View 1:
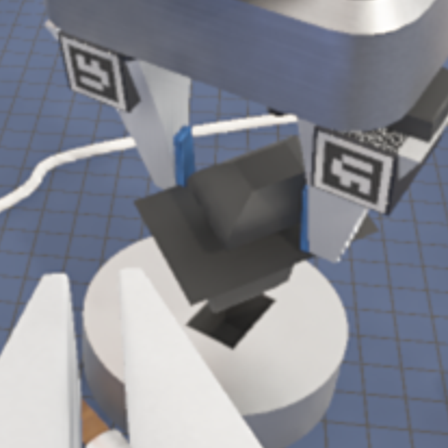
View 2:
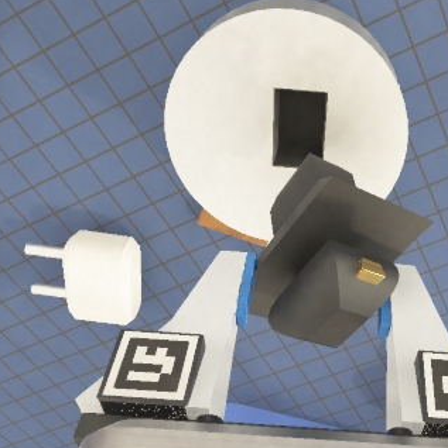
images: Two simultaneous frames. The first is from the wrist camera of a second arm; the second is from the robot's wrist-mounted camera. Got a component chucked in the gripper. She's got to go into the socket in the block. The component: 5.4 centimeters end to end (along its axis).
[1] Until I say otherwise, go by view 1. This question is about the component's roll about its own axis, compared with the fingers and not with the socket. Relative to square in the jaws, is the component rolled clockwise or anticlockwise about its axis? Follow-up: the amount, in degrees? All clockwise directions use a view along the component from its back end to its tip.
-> clockwise, 31 degrees
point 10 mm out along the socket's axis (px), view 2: (297, 142)
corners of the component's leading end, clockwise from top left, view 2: (309, 152), (340, 167), (307, 208), (276, 196)
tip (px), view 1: (236, 284)
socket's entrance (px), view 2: (299, 130)

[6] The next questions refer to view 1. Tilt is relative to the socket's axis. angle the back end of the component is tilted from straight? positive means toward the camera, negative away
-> +18°

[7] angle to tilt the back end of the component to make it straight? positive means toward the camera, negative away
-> -18°
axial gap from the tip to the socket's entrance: 19.7 mm

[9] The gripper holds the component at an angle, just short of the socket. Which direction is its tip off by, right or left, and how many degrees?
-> Left, 4 degrees

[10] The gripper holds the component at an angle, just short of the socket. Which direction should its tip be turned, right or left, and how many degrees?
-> Right, 4 degrees

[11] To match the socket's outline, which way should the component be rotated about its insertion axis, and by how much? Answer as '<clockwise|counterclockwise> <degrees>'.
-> counterclockwise 29
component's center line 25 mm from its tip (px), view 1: (249, 236)

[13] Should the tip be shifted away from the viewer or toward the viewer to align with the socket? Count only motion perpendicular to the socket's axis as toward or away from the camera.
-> away

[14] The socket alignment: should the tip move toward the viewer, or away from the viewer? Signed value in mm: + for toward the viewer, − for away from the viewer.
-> -9.2
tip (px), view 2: (308, 181)
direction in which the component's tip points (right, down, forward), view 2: [-0.17, -0.76, 0.63]
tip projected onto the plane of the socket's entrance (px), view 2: (310, 156)
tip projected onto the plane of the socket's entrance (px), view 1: (228, 334)
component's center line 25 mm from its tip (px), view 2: (320, 241)
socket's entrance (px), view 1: (231, 312)
